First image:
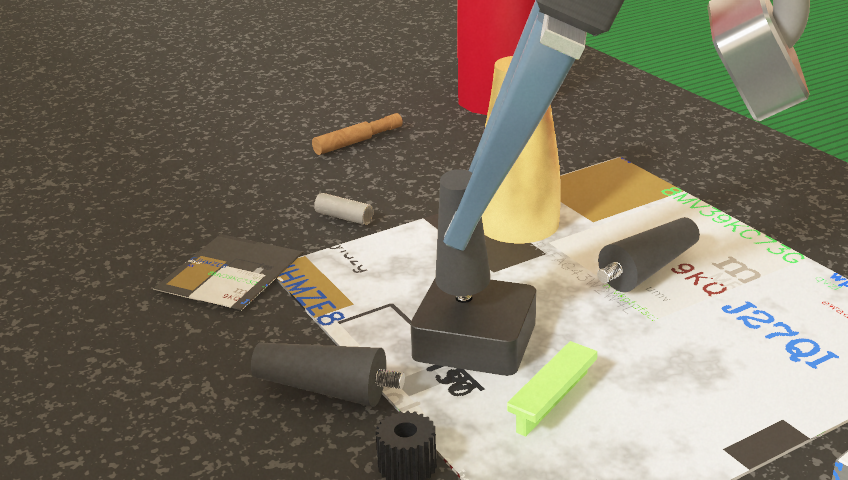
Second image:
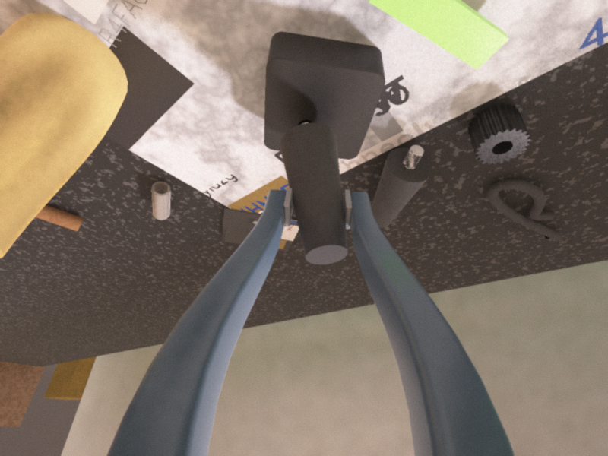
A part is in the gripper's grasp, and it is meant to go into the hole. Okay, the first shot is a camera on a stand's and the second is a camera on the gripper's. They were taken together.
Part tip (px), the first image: x=463, y=296
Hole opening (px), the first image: x=463, y=298
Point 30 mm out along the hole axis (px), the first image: x=463, y=246
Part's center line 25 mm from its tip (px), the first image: x=461, y=257
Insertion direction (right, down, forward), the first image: [0.03, 0.87, 0.49]
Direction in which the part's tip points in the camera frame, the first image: [0.06, 0.78, 0.62]
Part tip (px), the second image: x=305, y=128
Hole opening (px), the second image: x=306, y=126
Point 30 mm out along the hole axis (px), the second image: x=303, y=172
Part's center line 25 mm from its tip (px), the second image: x=311, y=165
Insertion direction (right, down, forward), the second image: [0.05, -0.85, 0.52]
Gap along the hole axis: 1.2 mm
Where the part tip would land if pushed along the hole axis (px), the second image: x=305, y=126
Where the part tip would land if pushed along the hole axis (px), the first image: x=463, y=298

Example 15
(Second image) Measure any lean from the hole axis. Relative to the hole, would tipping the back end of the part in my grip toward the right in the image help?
No

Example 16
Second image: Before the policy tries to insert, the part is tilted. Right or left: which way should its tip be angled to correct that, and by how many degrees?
Right, 9 degrees
